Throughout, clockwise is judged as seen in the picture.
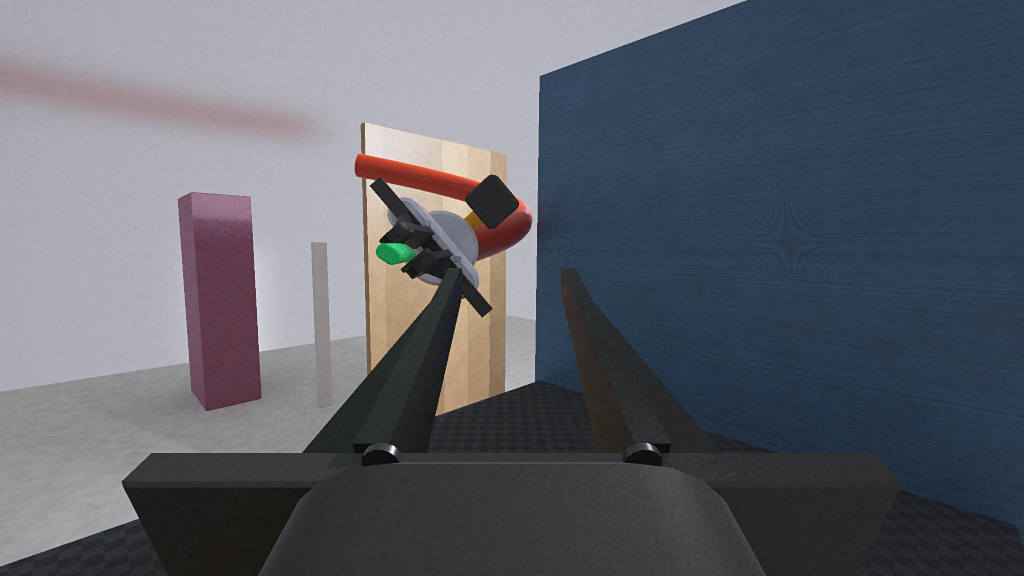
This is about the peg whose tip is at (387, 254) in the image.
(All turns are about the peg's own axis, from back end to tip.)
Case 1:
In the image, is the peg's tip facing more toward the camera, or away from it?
Toward

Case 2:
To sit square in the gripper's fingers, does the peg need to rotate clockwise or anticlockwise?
Clockwise

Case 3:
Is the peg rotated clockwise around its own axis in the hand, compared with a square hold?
No
